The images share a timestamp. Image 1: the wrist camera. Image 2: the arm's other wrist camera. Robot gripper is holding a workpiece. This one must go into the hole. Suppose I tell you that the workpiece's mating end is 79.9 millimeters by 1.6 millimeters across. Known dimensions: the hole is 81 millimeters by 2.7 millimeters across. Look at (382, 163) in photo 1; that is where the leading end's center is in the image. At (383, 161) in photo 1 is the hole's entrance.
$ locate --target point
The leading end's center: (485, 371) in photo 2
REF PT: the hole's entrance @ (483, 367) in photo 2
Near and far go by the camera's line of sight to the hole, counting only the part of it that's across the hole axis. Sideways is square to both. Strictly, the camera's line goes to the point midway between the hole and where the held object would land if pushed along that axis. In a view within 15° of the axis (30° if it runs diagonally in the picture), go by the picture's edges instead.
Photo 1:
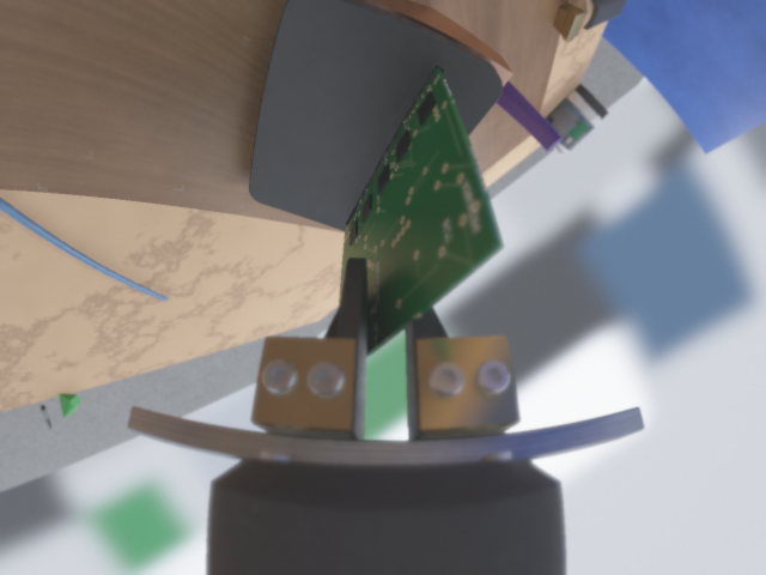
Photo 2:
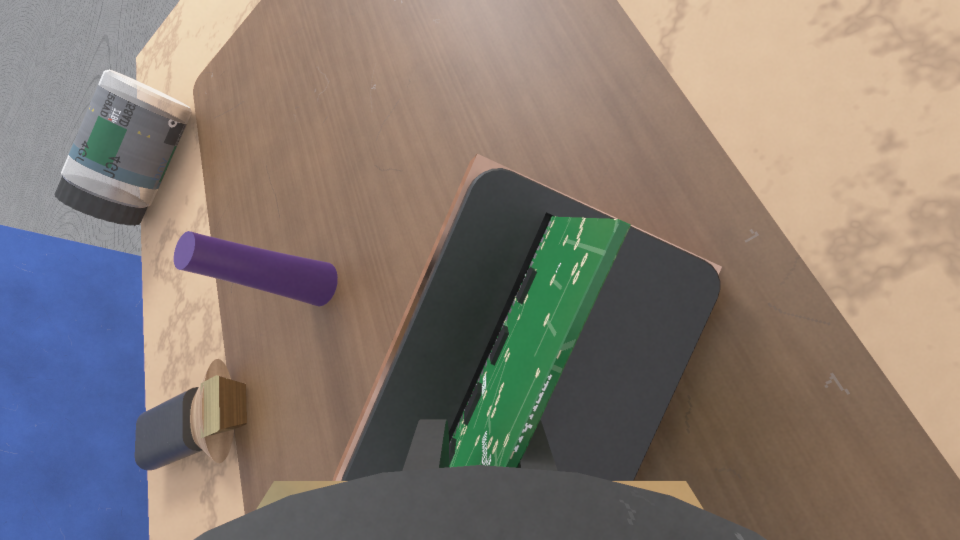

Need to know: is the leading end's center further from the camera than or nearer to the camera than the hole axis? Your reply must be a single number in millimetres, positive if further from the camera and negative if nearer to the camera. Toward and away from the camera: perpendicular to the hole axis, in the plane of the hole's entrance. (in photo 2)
0.4

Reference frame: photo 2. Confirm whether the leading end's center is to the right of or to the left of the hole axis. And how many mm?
0.1 mm right

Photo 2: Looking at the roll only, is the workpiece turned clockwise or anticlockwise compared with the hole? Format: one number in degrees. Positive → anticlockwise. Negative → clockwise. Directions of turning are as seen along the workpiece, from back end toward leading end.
0

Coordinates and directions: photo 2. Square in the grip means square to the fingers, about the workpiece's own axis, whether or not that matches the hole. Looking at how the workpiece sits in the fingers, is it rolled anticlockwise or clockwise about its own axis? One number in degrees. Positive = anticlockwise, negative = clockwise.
-24
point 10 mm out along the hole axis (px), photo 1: (380, 178)
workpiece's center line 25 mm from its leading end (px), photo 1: (382, 214)
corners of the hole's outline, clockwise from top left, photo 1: (434, 67), (443, 71), (351, 225), (345, 223)
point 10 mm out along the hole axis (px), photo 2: (488, 379)
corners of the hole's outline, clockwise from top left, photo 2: (544, 215), (555, 219), (423, 516), (413, 512)
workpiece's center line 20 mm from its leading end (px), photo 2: (485, 398)
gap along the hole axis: 2.1 mm
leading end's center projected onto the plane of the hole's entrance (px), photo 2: (484, 368)
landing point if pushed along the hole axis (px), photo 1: (383, 160)
